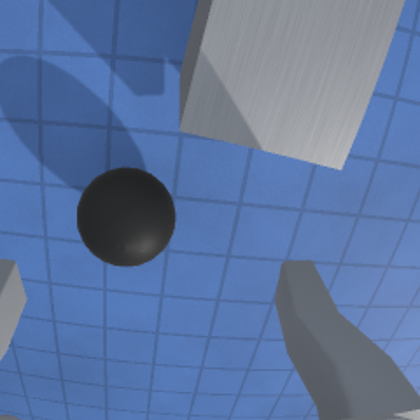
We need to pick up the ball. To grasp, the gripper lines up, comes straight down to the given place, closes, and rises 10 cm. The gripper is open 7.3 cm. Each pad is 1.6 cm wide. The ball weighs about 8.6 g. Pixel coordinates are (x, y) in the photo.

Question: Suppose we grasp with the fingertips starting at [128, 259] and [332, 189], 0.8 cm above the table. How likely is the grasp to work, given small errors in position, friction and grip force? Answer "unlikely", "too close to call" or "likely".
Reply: unlikely
